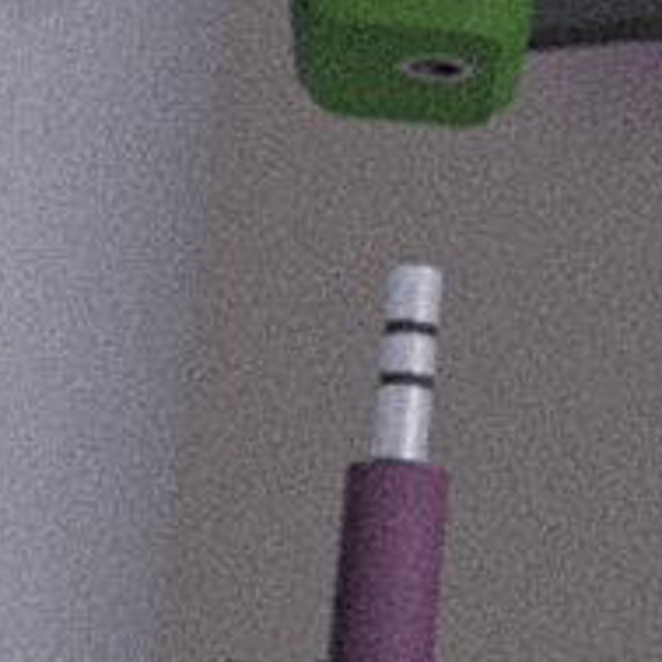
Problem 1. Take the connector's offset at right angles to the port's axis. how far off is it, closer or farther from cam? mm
closer, 1 mm
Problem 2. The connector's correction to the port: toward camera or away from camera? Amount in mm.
Away from camera, 1 mm.
